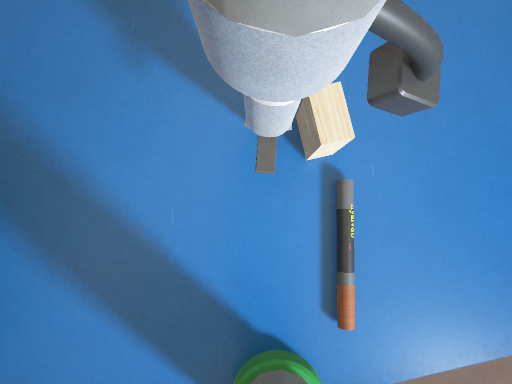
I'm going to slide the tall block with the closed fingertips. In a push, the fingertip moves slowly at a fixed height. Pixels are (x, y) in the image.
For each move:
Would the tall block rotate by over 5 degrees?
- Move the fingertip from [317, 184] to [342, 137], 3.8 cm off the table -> Yes.
